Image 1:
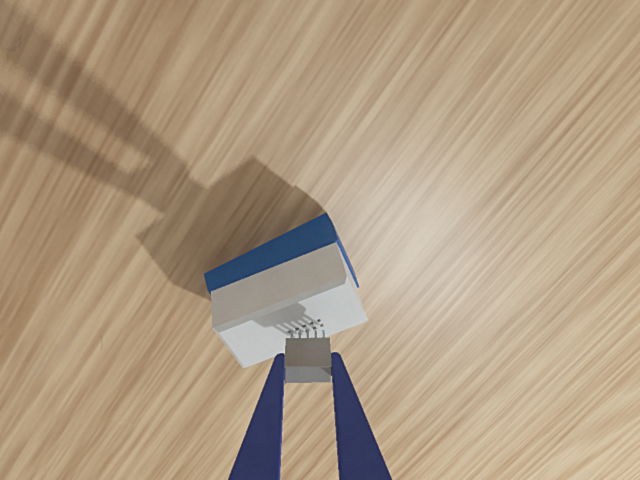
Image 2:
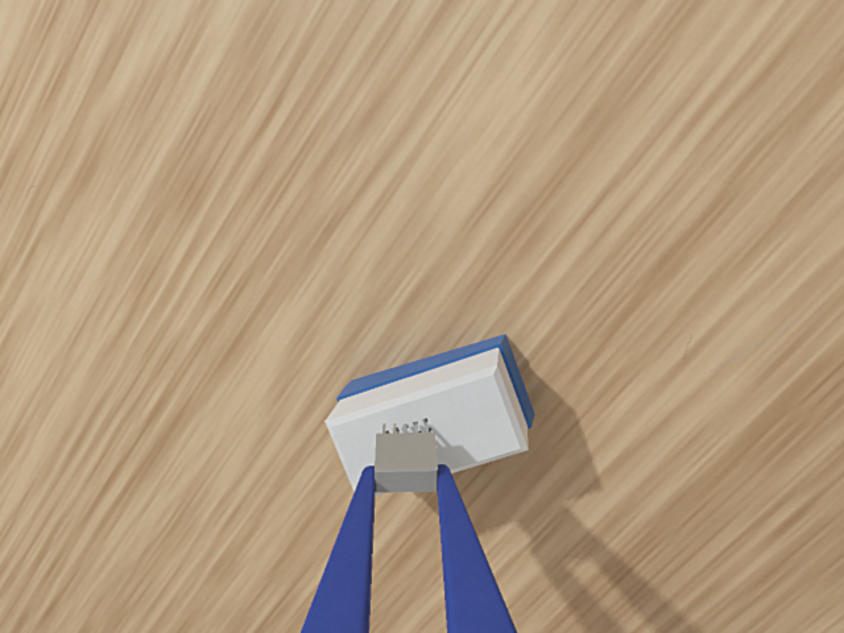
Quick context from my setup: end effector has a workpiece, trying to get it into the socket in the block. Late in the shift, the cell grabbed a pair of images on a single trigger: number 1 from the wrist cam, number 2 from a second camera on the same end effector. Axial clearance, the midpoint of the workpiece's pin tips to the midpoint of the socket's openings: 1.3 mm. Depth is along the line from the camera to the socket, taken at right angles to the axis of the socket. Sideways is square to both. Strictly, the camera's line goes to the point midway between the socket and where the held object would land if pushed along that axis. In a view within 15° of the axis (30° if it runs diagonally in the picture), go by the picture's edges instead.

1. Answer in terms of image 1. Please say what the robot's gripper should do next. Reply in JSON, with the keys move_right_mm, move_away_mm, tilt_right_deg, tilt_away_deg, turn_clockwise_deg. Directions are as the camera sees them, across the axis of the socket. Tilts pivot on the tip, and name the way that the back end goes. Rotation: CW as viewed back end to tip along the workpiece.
{"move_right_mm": -0.3, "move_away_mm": -1.4, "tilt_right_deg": 6, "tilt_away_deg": 14, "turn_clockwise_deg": -21}
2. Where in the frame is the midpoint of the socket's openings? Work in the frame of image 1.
(305, 328)
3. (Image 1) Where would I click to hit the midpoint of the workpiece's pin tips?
(307, 334)
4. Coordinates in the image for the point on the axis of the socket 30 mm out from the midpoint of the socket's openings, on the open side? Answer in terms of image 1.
(321, 406)
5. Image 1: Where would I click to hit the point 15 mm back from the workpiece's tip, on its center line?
(308, 363)
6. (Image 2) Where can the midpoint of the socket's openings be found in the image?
(408, 432)
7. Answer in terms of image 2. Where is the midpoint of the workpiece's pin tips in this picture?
(405, 428)
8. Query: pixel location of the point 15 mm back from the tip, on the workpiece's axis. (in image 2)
(406, 466)
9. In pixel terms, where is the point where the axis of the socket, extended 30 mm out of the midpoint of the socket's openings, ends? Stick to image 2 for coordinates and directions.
(388, 484)
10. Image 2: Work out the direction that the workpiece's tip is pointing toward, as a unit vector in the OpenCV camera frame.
[-0.03, -0.43, 0.90]
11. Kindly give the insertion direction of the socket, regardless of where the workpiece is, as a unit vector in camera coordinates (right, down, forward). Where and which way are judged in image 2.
[0.11, -0.21, 0.97]
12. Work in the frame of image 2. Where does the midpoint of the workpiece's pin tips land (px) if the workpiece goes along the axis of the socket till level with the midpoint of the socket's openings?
(406, 426)
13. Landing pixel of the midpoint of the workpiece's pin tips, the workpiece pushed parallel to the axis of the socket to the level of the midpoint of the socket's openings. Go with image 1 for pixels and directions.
(307, 331)
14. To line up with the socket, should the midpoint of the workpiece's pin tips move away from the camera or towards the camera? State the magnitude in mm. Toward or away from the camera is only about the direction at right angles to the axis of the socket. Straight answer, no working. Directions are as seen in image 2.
1.1 mm away
